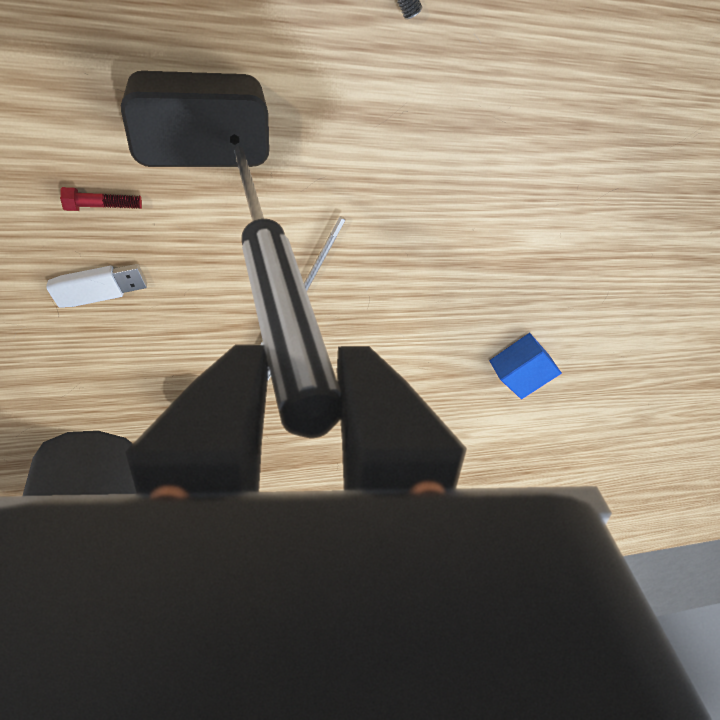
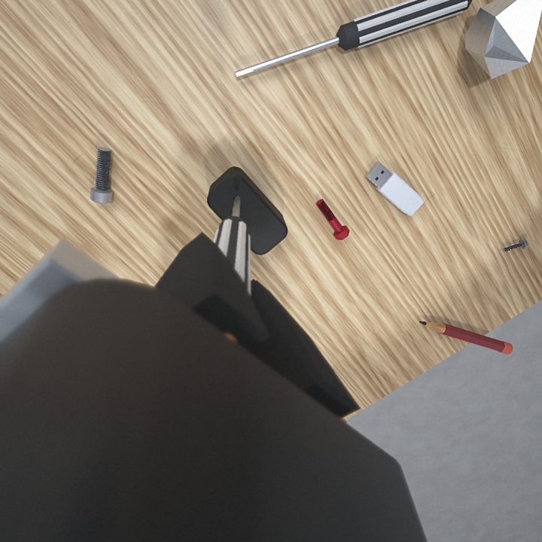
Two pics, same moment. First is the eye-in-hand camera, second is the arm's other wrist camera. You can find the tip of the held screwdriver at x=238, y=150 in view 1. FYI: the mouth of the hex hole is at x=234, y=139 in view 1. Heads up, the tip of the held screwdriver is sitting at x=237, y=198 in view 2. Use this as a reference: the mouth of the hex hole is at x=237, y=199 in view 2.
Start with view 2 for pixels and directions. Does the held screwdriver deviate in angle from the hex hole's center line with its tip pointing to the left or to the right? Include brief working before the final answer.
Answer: Tip at x=237, y=198
50 mm back along its center line: x=234, y=222
If it were straight, that would be at x=238, y=226
The difference has a component of 4.0 px to the left
At about 2.18 px/mm, that's 4.0 / 2.18 = 1.8 mm
Its rear end leans asin(1.8 / 50) = 2° that way, so its tip points to the right
Answer: Right
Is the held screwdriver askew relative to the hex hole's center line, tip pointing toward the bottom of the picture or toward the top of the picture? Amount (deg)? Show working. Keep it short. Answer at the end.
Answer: Tip at x=237, y=198
50 mm back along its center line: x=234, y=222
If it were straight, that would be at x=238, y=226
The difference has a component of 4.5 px toward the top of the picture
At about 2.08 px/mm, that's 4.5 / 2.08 = 2.2 mm
Its rear end leans asin(2.2 / 50) = 3° that way, so its tip points toward the bottom of the picture
Answer: 3° down
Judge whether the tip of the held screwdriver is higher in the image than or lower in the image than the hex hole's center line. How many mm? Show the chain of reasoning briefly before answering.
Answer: Tip at x=237, y=198, hex hole at x=237, y=199
Gap along the axis ≈ 6.0 mm
Pushed straight in, it lands at x=237, y=196
Its miss has a component of 3.0 px toward the top of the picture
Scale that way ≈ 1.67 px/mm
Offset = 3.0 / 1.67 = 1.8 mm
Answer: 1.8 mm higher
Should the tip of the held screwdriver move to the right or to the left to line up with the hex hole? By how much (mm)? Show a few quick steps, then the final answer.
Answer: Tip at x=237, y=198, hex hole at x=237, y=199
Gap along the axis ≈ 6.0 mm
Pushed straight in, it lands at x=237, y=196
Its miss has a component of 0.8 px to the right
Scale that way ≈ 1.7 px/mm
Offset = 0.8 / 1.7 = 0.5 mm
Answer: 0.5 mm left
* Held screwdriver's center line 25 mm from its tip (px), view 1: x=247, y=180
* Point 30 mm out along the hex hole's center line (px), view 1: x=239, y=174
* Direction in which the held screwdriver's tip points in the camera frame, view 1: [-0.27, -0.68, 0.68]
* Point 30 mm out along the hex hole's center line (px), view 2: x=237, y=214
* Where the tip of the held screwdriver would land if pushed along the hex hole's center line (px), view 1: x=237, y=143
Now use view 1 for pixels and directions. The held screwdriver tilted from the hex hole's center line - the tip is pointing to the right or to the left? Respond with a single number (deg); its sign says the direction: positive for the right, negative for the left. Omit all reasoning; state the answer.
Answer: -3
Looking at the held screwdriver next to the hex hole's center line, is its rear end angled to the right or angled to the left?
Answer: Right
